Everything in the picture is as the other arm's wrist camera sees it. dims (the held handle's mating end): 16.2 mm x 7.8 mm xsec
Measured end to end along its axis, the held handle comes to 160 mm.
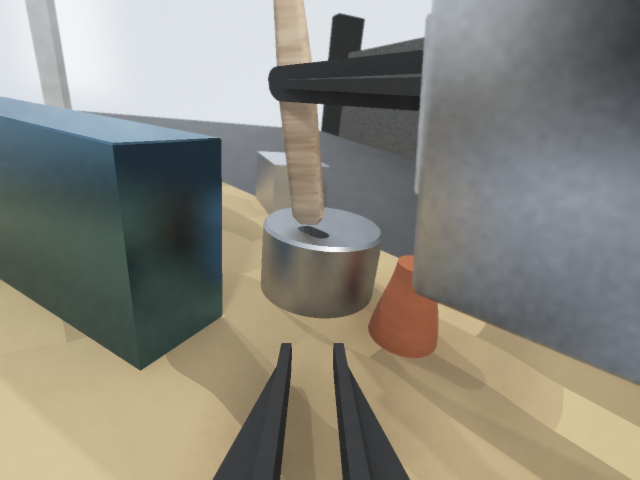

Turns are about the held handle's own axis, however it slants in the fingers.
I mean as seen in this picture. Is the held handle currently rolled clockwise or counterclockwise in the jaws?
Counterclockwise

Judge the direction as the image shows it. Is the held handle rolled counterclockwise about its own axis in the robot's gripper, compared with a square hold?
Yes

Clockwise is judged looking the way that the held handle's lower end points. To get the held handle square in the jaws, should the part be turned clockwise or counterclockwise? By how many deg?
Clockwise, 30°

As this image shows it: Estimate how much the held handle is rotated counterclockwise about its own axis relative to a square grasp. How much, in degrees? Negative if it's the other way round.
30
